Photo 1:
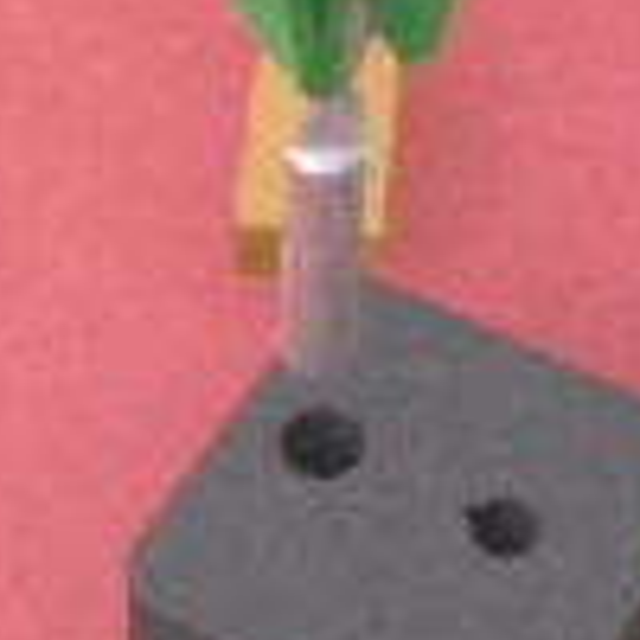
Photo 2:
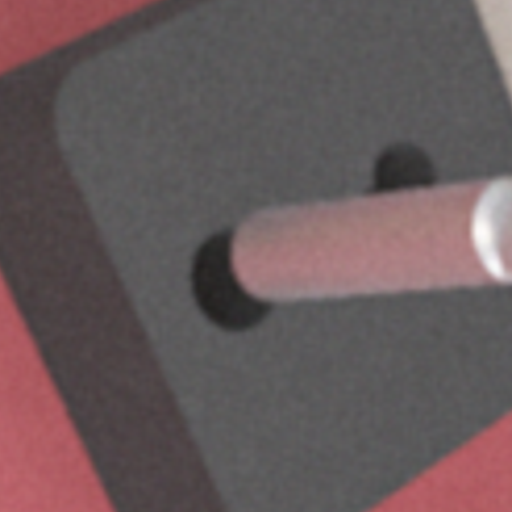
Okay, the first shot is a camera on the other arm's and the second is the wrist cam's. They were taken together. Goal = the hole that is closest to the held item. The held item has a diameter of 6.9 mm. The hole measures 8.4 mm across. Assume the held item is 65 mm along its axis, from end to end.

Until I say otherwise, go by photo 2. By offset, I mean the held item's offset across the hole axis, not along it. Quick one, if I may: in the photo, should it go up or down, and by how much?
Down, 2 mm

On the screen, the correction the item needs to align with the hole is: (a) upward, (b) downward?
(b) downward

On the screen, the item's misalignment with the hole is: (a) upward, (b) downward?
(a) upward

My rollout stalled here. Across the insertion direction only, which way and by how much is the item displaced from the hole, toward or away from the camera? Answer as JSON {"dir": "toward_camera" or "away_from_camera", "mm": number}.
{"dir": "toward_camera", "mm": 3}

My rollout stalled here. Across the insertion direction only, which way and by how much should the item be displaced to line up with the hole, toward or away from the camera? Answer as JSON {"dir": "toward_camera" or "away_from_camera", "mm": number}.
{"dir": "away_from_camera", "mm": 3}

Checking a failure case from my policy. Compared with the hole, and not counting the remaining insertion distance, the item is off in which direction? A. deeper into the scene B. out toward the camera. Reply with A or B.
B
